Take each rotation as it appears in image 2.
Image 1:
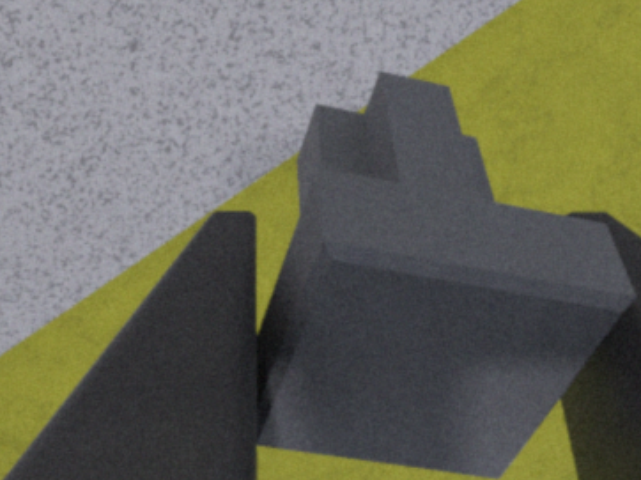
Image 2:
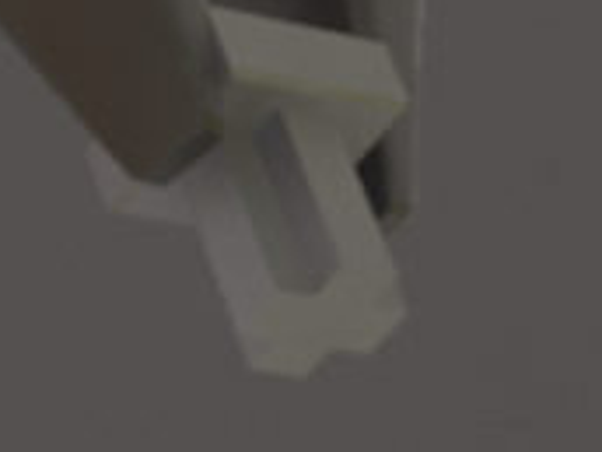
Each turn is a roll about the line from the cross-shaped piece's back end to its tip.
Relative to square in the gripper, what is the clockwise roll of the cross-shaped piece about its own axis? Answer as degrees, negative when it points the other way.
-14
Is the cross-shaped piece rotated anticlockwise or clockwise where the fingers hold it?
anticlockwise
